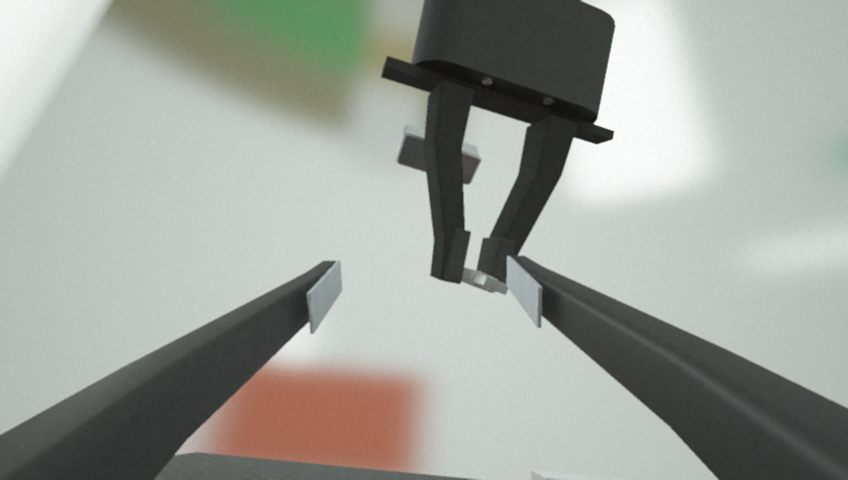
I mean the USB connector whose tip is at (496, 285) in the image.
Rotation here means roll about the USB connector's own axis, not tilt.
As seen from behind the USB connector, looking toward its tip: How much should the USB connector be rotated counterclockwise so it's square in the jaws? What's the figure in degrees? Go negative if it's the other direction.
-12
